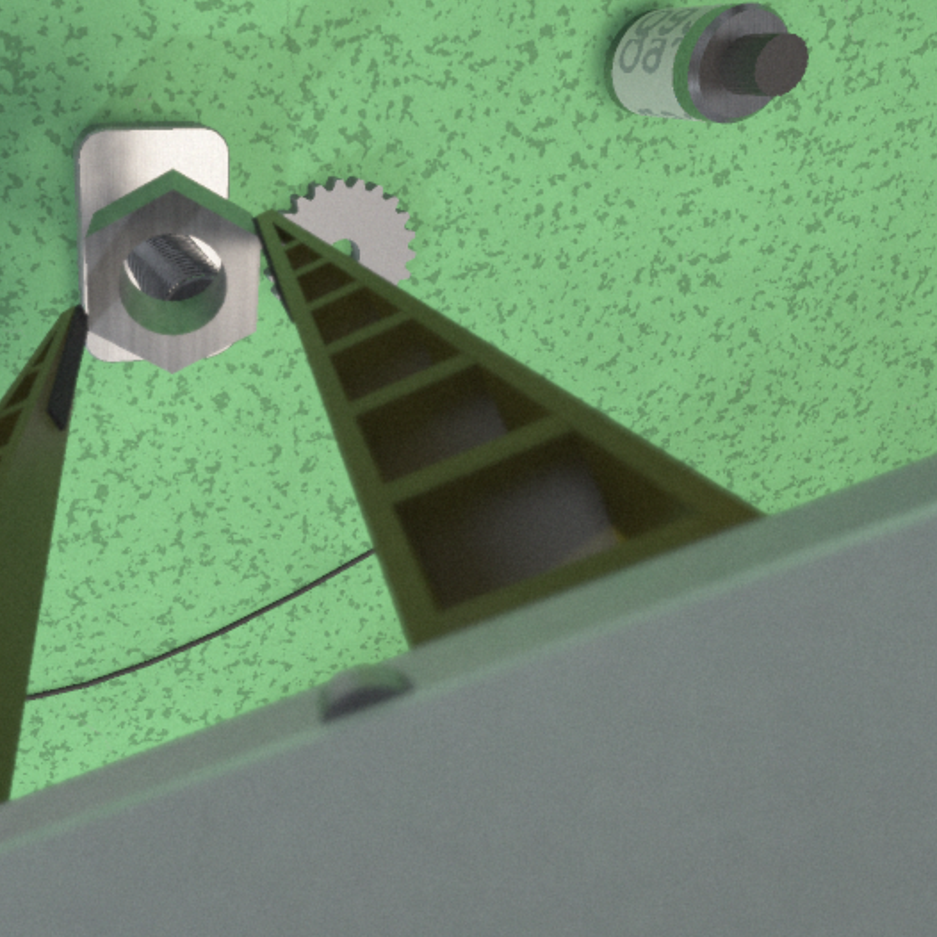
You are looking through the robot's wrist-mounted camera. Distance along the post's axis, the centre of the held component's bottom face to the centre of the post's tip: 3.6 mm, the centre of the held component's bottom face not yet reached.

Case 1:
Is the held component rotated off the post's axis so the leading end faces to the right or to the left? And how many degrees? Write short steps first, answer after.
Leading end at [172, 255]
10 mm back along its center line: [172, 272]
If it were straight, that would be at [181, 268]
The difference has a component of 8.6 px to the left
At about 5.06 px/mm, that's 8.6 / 5.06 = 1.7 mm
Its rear end leans asin(1.7 / 10) = 10° that way, so its leading end points to the right
=> 10 degrees right

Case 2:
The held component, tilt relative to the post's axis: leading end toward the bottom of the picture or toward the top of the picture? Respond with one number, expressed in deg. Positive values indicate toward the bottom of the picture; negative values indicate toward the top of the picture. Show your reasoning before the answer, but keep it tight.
Leading end at [172, 255]
10 mm back along its center line: [172, 272]
If it were straight, that would be at [181, 268]
The difference has a component of 4.0 px toward the bottom of the picture
At about 4.95 px/mm, that's 4.0 / 4.95 = 0.8 mm
Its rear end leans asin(0.8 / 10) = 5° that way, so its leading end points toward the top of the picture
=> -5

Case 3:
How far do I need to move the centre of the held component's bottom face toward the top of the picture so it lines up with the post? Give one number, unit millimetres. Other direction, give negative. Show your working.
Leading end at [172, 255], post at [203, 319]
Gap along the axis ≈ 3.6 mm
Pushed straight on, it lands at [169, 251]
Its miss has a component of 69.0 px toward the top of the picture
Scale that way ≈ 4.45 px/mm
Offset = 69.0 / 4.45 = 15.5 mm
=> -15.5

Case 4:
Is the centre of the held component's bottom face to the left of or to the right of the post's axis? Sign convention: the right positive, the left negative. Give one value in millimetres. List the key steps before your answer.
Leading end at [172, 255], post at [203, 319]
Gap along the axis ≈ 3.6 mm
Pushed straight on, it lands at [169, 251]
Its miss has a component of 34.4 px to the left
Scale that way ≈ 4.57 px/mm
Offset = 34.4 / 4.57 = 7.5 mm
=> -7.5
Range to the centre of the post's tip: 16.9 cm
